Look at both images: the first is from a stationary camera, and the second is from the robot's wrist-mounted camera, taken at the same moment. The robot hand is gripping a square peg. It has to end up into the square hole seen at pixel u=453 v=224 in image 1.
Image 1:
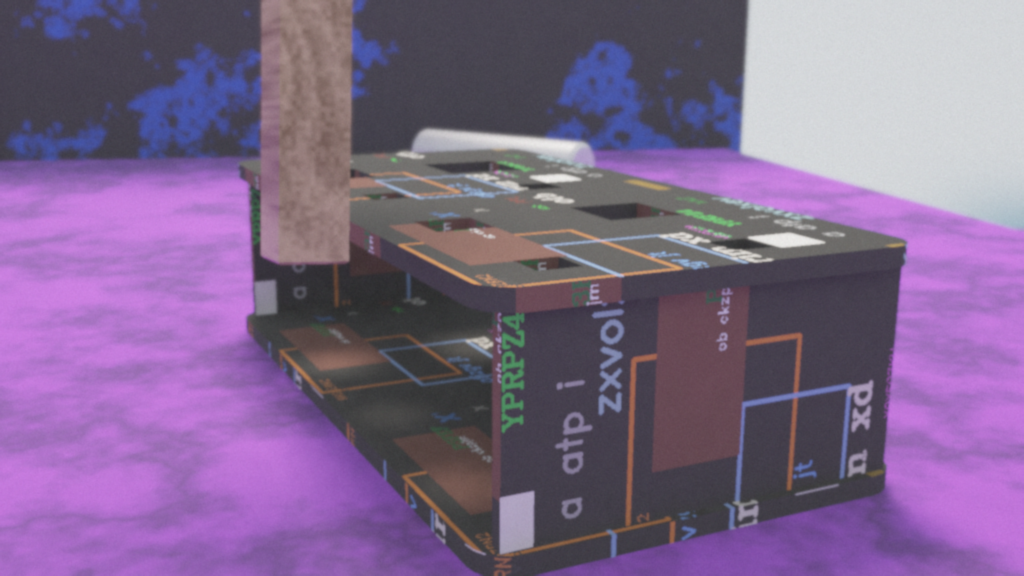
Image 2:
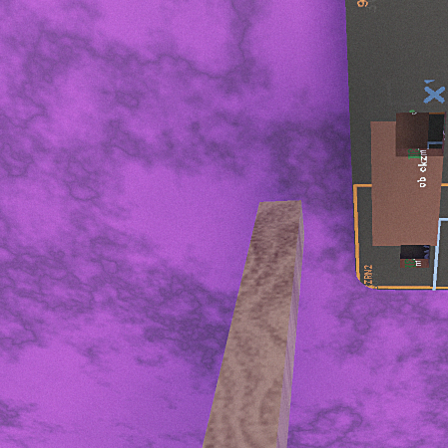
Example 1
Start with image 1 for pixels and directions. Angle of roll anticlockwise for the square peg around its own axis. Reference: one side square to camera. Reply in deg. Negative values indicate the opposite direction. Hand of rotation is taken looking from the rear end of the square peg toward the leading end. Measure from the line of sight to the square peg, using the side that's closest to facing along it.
+16

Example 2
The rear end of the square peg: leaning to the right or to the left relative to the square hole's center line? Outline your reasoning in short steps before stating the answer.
Leading end at (304, 260)
30 mm back along its center line: (305, 72)
If it were straight, that would be at (297, 72)
The difference has a component of 7.3 px to the right
At about 6.43 px/mm, that's 7.3 / 6.43 = 1.1 mm
Its rear end leans asin(1.1 / 30) = 2° that way, so its leading end points to the left
Answer: Right

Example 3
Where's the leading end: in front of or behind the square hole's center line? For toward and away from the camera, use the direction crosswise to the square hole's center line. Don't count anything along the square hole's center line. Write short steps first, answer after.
Image 1: leading end at (304, 260), square hole at (453, 224)
Image 2: leading end at (282, 218), square hole at (420, 135)
Let g be the gap along the axis, d the offset away from image 1's camera, and s the offset to the right in image 1
s ≈ -26.6 mm
In image 1 it looks -5.8 mm out along the axis: 0.98 g + 0.18 d + 0.01 s = -5.8
In image 2 it looks 17.3 mm out along the axis: 0.46 g - 0.78 d + 0.42 s = 17.3
Solving: g = 1.0 mm, d = -35.9 mm
Answer: In front

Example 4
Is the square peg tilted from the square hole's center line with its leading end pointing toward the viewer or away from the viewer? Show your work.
If it were straight, the square peg would be seen about 78° from end-on
It's seen about 84° from end-on
Its rear end leans 84 - 78 = 6° away from the viewer, so its leading end points toward the viewer
Answer: Toward
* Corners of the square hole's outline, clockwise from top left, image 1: (413, 221), (469, 217), (495, 227), (436, 232)
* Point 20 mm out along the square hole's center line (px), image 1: (453, 122)
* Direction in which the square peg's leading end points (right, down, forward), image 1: [-0.03, 0.99, 0.13]
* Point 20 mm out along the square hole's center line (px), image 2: (425, 176)
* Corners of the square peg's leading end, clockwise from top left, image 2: (261, 202), (300, 200), (303, 233), (265, 234)
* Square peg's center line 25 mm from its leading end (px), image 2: (274, 271)
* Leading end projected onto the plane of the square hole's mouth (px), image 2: (283, 216)
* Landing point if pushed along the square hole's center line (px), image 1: (304, 266)
